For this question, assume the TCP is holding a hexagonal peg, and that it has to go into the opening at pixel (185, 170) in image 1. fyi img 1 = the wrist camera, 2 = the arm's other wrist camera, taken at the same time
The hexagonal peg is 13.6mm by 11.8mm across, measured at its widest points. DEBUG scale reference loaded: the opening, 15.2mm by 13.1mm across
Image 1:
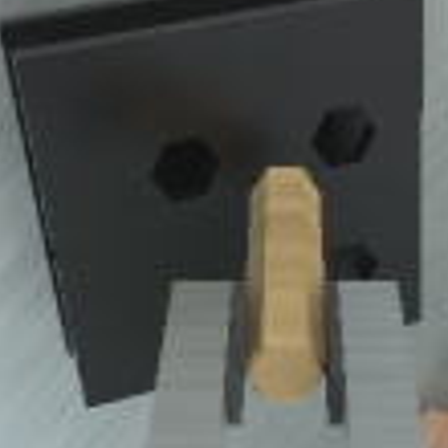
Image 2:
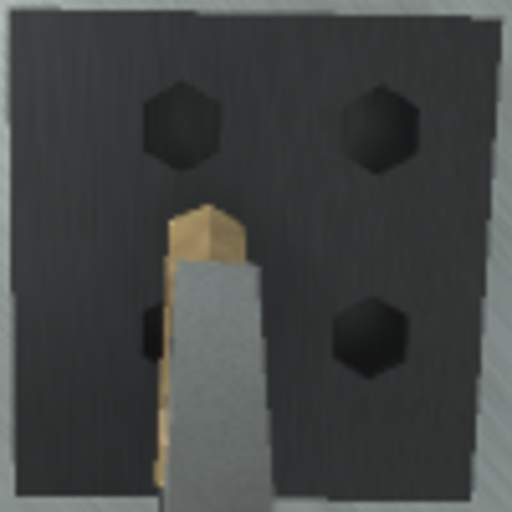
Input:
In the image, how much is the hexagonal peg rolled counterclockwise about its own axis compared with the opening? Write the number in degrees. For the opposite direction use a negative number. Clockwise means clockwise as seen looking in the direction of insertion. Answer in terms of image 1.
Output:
-4
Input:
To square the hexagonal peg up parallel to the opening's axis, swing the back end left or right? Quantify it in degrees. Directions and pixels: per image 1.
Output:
20° right
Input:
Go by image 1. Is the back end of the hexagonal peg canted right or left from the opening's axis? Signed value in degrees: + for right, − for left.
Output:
-20
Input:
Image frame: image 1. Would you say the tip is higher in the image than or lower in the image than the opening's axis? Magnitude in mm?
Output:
2.9 mm lower
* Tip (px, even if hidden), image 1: (285, 191)
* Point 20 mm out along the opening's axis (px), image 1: (213, 210)
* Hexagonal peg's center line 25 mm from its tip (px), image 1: (285, 252)
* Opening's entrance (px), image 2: (179, 334)
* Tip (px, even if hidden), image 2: (205, 240)
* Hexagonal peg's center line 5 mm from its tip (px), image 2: (205, 254)
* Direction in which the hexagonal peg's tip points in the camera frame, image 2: [0.00, -0.55, 0.84]
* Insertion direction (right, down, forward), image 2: [-0.01, -0.23, 0.97]
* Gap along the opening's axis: 10.8 mm
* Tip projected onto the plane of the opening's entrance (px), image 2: (205, 233)
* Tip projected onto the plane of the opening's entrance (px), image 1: (267, 171)
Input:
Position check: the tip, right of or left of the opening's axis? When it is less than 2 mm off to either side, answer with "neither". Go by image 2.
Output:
Right
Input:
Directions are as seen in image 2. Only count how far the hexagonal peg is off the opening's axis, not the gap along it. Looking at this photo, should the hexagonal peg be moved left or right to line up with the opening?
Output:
It should be moved left.
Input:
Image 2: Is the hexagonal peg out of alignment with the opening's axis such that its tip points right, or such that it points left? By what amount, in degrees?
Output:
Unclear from this view: probably between 14° left and 17° right. A closer look or another angle would help.
